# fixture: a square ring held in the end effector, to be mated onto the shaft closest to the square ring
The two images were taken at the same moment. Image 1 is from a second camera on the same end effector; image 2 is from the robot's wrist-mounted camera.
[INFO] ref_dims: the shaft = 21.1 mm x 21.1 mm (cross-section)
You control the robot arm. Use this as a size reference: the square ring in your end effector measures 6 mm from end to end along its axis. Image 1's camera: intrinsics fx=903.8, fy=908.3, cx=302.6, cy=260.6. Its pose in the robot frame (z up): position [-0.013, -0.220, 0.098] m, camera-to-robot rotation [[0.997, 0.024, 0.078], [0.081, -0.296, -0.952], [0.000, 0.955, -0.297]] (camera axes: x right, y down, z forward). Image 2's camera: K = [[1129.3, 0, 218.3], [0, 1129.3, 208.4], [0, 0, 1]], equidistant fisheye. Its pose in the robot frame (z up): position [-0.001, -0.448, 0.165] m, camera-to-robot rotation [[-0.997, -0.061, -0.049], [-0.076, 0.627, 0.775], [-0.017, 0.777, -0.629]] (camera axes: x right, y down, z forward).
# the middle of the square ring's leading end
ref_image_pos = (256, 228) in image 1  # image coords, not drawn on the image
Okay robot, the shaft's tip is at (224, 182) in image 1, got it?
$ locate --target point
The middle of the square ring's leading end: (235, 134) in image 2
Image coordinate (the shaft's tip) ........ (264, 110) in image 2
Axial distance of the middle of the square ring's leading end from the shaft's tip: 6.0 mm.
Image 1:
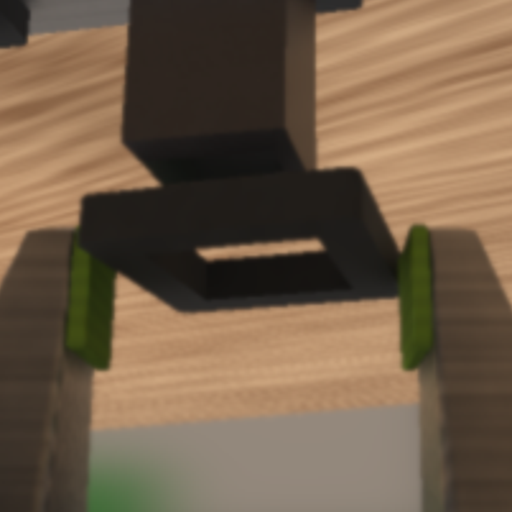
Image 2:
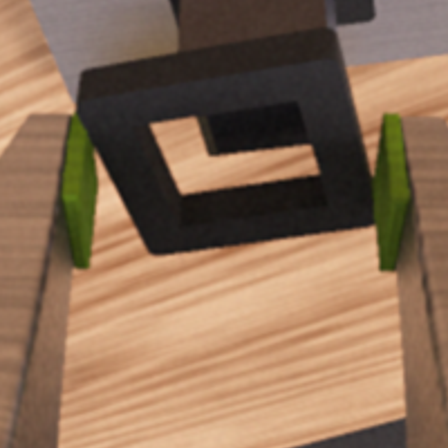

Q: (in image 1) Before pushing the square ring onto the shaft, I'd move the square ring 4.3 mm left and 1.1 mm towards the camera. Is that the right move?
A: Not yet. Roll the square ring 3° clockwise, as seen from its tail end. Then make that move, and push it straight on.

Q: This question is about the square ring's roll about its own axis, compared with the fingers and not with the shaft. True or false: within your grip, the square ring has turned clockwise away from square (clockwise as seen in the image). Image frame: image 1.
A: False

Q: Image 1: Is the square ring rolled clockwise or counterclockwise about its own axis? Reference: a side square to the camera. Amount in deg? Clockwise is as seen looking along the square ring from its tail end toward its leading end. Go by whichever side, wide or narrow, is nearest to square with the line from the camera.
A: counterclockwise, 17°
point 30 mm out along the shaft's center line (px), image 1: (218, 409)
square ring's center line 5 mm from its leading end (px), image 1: (255, 264)
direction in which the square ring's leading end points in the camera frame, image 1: [0.00, -0.95, 0.31]
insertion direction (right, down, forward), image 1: [0.00, -0.95, 0.30]
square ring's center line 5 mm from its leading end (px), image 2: (234, 161)
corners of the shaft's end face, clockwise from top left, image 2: (193, 75), (315, 59), (331, 142), (218, 156)
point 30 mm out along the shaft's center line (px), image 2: (267, 281)
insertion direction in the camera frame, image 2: [0.02, -0.78, 0.63]
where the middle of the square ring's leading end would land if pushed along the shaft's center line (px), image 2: (235, 103)
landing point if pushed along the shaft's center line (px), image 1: (256, 186)

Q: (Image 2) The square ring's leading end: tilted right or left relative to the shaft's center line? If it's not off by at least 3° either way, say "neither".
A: neither

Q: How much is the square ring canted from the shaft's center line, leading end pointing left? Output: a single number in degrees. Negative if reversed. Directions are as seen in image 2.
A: 0
